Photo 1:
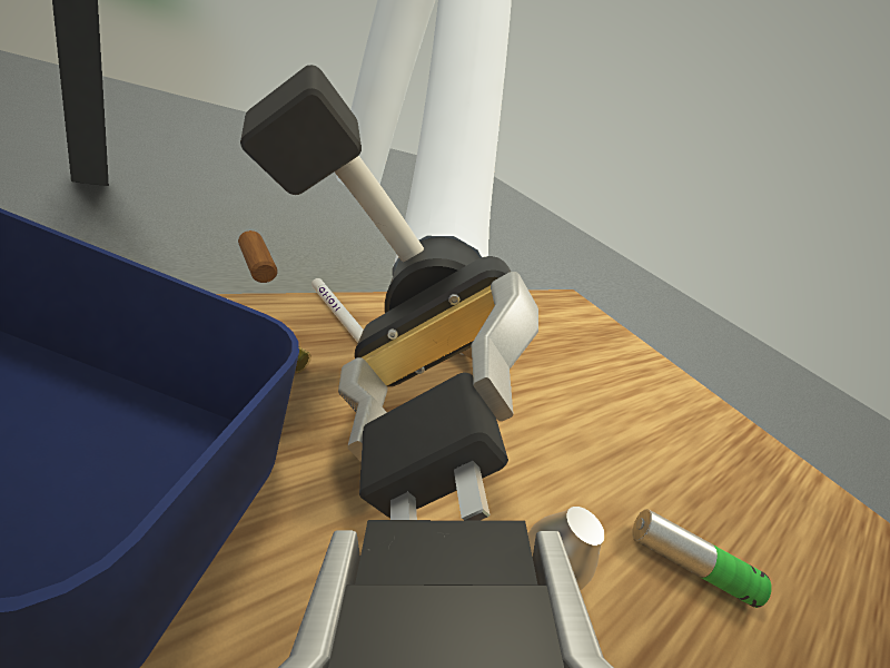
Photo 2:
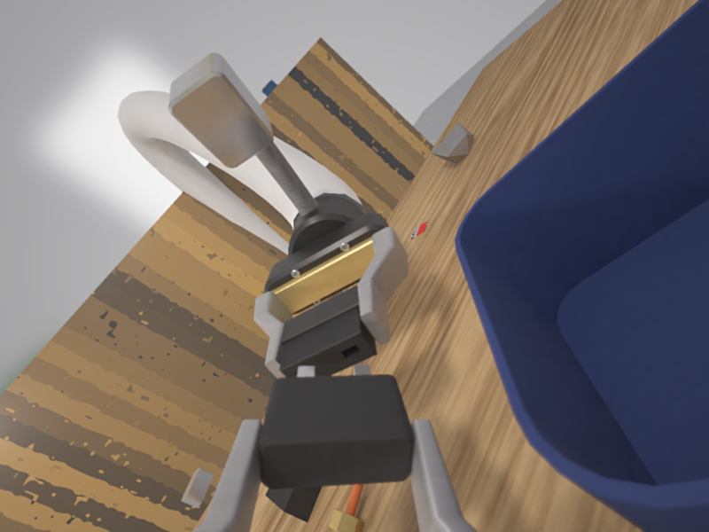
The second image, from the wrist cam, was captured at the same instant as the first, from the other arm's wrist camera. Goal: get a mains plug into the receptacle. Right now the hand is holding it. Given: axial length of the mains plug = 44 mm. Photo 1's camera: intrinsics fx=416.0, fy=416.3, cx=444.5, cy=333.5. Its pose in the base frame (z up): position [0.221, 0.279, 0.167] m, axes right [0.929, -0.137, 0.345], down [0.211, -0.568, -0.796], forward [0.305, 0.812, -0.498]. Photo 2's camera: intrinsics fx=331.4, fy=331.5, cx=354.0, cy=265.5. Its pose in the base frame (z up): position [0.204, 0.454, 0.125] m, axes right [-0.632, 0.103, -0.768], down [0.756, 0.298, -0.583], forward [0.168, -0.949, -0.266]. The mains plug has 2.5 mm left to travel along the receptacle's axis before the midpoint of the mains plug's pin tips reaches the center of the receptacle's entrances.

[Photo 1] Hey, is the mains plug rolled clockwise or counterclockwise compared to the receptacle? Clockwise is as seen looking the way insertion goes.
Clockwise

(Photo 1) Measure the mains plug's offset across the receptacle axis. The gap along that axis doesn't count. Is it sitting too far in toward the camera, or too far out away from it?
Too far out away from it

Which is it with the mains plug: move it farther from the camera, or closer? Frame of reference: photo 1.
Move it closer to the camera, 2.1 mm.

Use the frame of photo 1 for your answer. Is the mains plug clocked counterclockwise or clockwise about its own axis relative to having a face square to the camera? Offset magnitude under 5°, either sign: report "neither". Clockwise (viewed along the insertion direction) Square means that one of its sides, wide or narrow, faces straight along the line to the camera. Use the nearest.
Clockwise

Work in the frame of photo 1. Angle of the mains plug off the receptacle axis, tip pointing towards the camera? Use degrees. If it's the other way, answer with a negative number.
-8

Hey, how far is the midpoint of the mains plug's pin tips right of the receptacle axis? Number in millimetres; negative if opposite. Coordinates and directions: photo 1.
-1.7

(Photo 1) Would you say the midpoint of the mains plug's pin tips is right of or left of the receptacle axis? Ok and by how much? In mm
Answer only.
Left, 1.7 mm

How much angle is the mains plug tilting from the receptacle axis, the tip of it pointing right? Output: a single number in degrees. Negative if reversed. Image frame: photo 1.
7

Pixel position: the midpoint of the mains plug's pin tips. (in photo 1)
[439, 534]

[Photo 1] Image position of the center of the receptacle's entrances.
[446, 538]

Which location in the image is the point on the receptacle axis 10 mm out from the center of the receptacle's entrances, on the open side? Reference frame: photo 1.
[446, 505]

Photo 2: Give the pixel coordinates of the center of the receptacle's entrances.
[327, 363]

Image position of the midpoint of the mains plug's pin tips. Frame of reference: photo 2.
[334, 369]

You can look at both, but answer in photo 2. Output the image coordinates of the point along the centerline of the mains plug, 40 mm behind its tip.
[337, 451]

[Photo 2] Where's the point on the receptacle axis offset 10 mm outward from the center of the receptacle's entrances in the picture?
[327, 382]

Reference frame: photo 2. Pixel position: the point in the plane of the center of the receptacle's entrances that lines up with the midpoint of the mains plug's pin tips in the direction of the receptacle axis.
[334, 364]

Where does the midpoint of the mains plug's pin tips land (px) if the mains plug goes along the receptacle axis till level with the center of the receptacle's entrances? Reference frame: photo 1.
[439, 543]

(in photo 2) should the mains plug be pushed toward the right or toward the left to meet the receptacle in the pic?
toward the left

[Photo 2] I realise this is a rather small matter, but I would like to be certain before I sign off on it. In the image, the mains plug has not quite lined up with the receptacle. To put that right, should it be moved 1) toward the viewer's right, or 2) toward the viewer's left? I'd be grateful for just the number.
2
